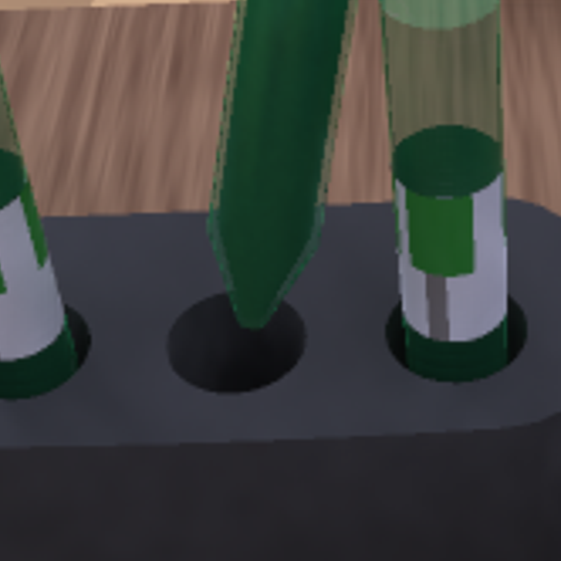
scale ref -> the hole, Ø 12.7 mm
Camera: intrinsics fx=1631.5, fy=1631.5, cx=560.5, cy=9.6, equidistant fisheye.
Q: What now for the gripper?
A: Swing the held component's top 15 degrees left and 15 degrees closer to the camera, pivoting on its lower end. Shift the held component 2 mm left and 7 mm farther from the camera. Then slide it straight in.
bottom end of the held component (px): (251, 322)
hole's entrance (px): (236, 340)
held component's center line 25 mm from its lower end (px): (291, 40)
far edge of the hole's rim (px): (227, 292)
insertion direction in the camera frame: [-0.01, 0.82, 0.58]
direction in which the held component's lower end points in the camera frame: [-0.19, 0.94, 0.29]
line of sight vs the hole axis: 44 degrees

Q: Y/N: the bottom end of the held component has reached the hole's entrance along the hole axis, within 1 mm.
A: no
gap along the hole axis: 9 mm
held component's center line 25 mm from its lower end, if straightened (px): (212, 83)
